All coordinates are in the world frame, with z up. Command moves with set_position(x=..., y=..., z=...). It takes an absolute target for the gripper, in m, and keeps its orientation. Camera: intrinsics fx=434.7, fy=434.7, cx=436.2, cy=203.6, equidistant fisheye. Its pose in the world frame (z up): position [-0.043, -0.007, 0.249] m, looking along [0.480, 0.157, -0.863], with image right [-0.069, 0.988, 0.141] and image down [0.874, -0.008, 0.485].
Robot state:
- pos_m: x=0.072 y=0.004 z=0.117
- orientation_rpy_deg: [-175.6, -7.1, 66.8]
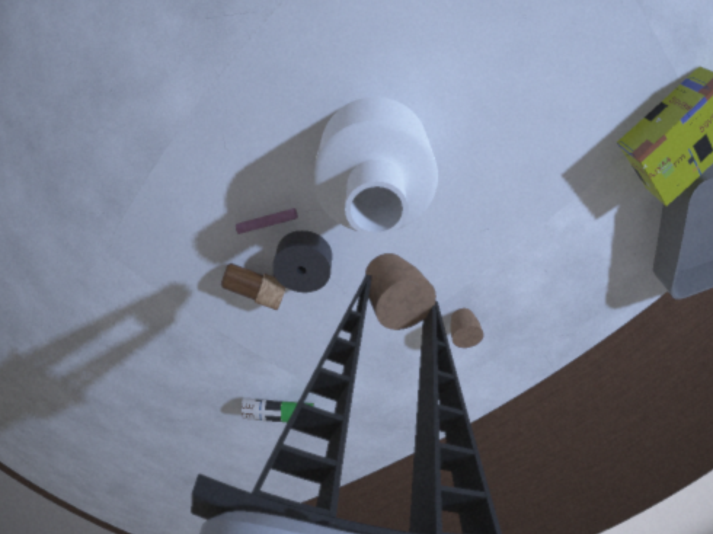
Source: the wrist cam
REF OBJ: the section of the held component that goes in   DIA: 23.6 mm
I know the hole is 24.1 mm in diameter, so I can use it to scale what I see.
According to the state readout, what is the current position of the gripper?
x=0.072 y=0.004 z=0.117
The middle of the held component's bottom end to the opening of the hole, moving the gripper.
set_position(x=0.058, y=0.001, z=0.090)
